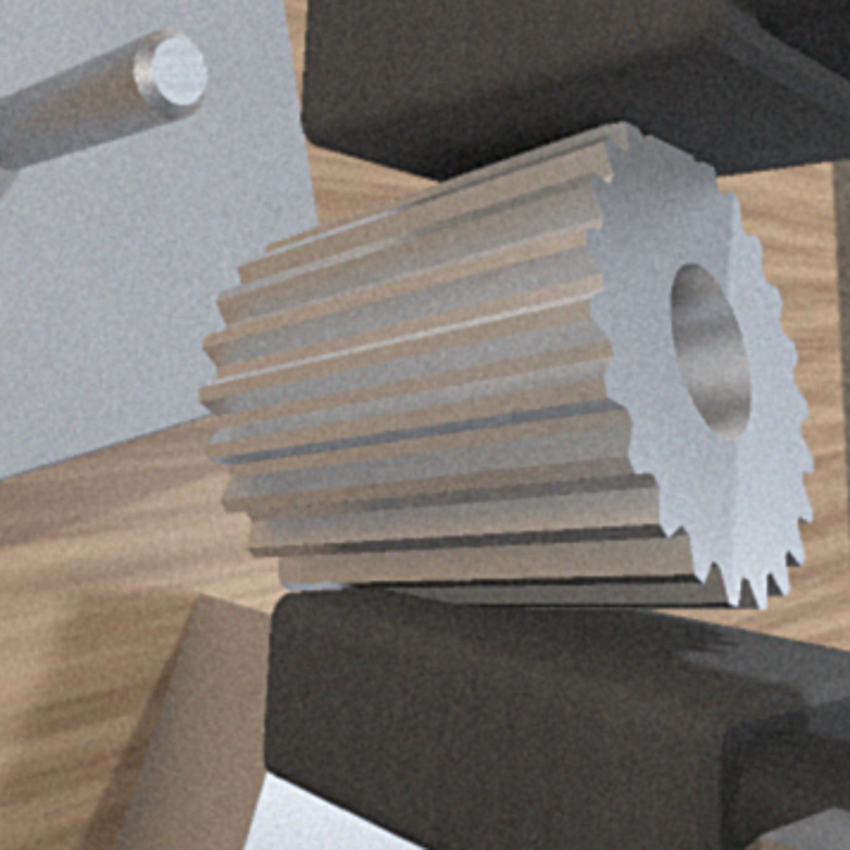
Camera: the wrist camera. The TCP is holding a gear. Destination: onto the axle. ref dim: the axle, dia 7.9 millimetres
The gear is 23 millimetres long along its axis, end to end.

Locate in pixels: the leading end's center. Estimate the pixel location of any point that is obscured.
(334, 416)

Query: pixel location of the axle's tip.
(179, 71)

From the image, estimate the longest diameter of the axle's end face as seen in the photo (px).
68 px

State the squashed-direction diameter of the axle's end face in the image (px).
51 px

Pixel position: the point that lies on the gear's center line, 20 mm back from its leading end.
(647, 361)

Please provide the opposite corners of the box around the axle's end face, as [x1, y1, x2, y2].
[152, 38, 205, 104]

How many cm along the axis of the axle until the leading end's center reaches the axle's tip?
2.3 cm

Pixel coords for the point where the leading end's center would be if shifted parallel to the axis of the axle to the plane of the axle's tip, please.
(131, 403)

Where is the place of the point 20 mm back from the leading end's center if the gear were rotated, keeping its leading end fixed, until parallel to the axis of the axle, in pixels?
(637, 436)

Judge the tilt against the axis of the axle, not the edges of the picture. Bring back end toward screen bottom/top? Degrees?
Toward screen bottom, 9°

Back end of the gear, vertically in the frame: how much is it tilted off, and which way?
9°, up

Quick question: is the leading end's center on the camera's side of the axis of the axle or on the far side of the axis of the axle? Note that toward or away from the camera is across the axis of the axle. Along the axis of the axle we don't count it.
camera's side

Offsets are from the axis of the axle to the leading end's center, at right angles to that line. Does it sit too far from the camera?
No.

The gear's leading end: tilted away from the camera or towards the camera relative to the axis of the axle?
towards

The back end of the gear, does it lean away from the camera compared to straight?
Yes

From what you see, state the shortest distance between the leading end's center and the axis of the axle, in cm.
2.9 cm
